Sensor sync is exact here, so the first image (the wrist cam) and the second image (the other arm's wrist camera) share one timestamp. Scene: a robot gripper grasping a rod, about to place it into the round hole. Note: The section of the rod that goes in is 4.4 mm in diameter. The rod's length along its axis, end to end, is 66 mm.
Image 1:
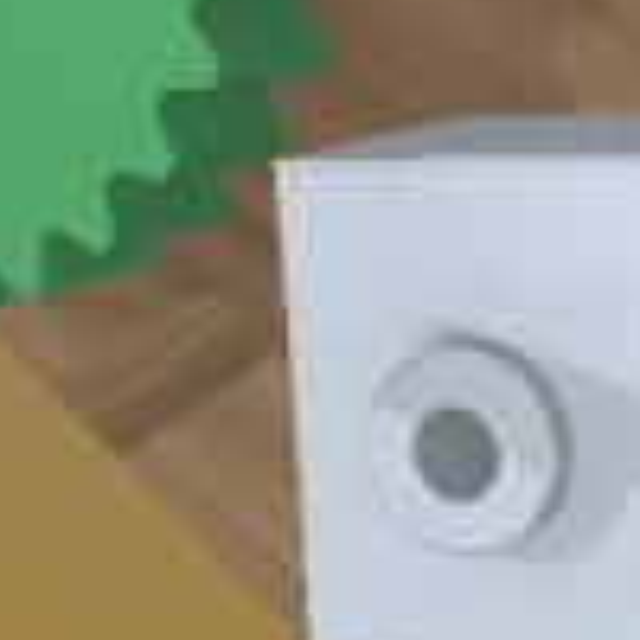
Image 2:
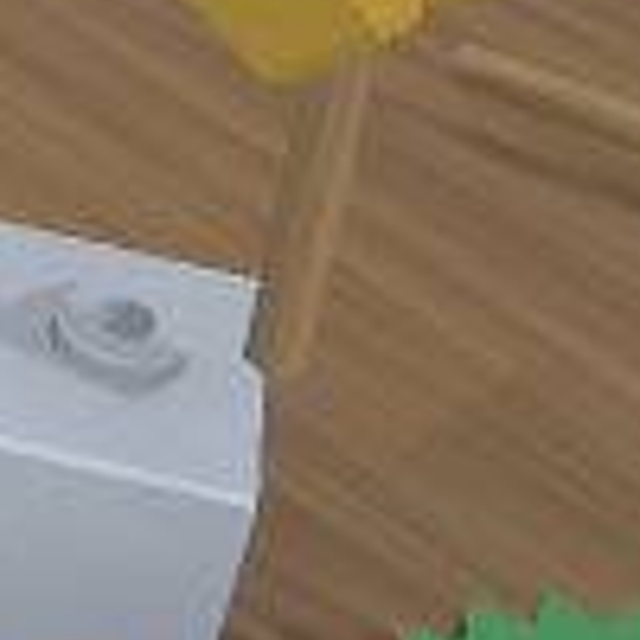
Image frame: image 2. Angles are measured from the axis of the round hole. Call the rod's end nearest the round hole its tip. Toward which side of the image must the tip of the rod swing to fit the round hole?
Left

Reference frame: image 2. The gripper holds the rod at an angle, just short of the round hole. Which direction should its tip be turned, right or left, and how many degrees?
Left, 2.9 degrees

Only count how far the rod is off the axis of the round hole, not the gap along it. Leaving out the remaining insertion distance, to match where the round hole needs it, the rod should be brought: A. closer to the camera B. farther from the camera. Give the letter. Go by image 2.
B

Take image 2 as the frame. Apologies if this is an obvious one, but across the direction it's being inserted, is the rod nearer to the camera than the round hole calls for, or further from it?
nearer

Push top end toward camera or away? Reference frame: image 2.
toward

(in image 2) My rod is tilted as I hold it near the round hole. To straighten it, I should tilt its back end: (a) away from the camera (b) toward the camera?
b

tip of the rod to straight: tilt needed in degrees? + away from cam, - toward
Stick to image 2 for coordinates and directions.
+6.0°

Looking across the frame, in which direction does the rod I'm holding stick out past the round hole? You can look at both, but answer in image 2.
To the right.

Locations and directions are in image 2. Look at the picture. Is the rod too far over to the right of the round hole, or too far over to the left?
right
